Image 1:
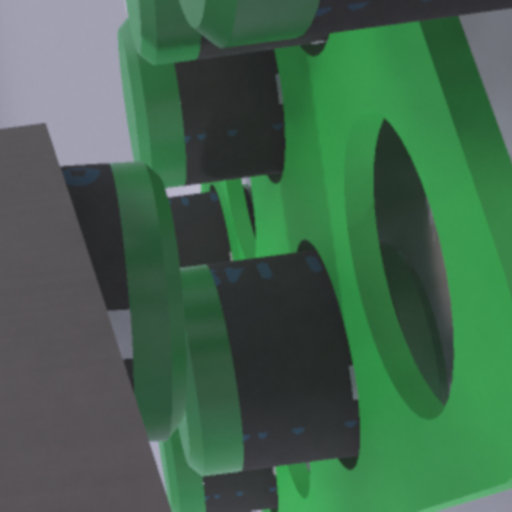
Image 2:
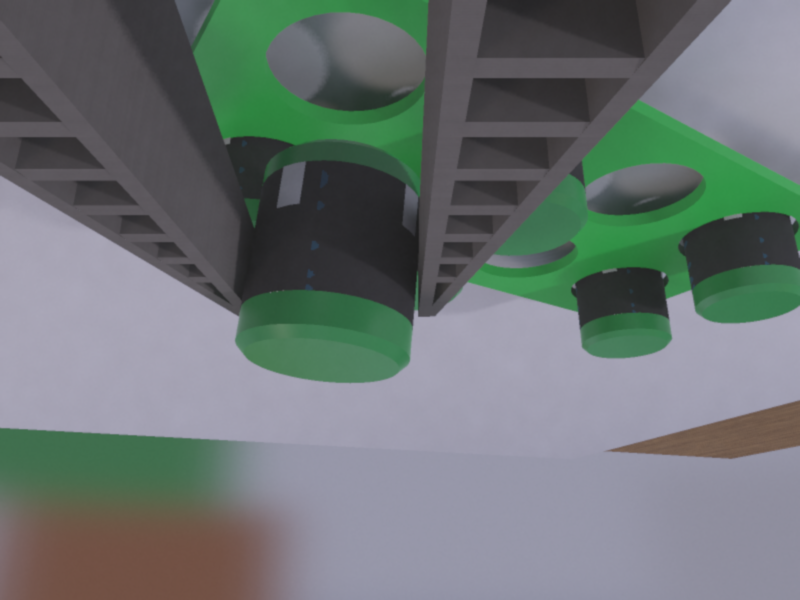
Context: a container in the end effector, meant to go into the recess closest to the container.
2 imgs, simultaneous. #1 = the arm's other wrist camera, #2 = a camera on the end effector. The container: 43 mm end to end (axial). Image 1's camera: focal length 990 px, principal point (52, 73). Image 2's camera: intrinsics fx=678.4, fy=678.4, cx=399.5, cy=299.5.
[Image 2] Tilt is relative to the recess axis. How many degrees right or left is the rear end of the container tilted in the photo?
5° left.

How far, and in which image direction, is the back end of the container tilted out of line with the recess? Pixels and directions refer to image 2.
5° to the left
